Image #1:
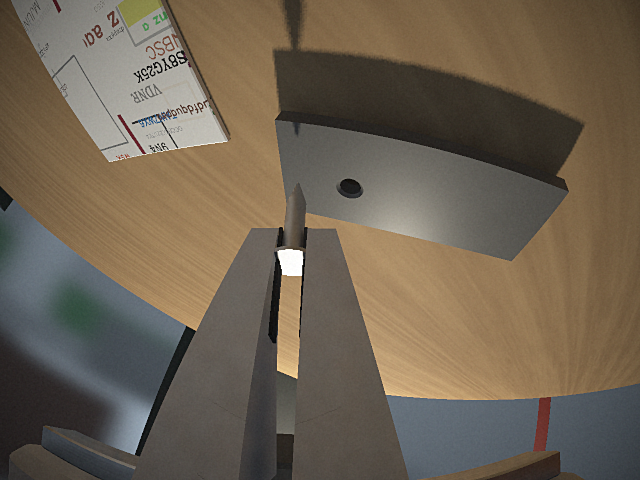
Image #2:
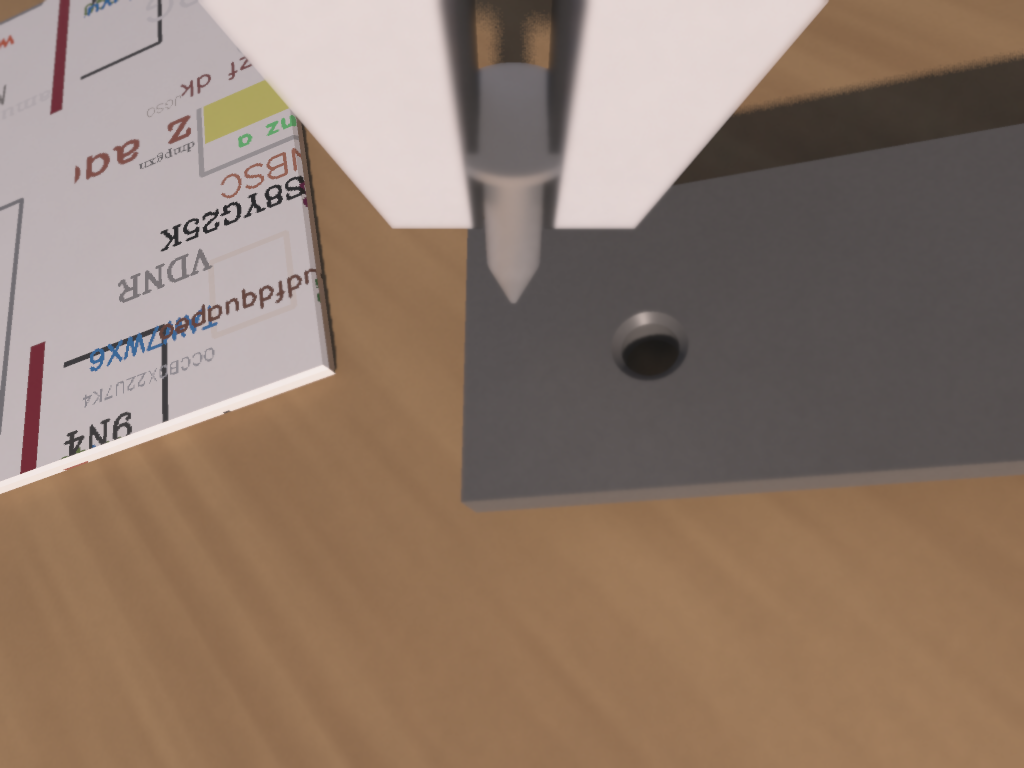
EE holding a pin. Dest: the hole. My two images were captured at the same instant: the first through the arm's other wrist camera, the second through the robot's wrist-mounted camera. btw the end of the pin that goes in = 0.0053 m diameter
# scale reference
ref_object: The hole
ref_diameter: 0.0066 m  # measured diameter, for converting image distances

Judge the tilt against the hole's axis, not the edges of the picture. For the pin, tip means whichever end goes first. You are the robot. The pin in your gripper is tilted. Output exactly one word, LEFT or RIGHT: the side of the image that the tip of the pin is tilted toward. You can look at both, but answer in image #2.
LEFT
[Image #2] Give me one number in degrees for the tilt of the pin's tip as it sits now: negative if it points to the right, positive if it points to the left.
+15°
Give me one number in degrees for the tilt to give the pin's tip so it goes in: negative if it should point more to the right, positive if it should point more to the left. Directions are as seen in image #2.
-15°
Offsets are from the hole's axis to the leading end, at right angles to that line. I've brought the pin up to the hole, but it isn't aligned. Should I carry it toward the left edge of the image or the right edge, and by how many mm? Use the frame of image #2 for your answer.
The right edge, 12.1 mm
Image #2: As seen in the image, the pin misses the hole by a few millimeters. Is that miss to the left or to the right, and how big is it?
To the left, 12.1 mm
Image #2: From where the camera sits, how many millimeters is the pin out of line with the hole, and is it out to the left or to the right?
12.1 mm, to the left
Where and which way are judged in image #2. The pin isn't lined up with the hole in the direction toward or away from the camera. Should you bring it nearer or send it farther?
Nearer
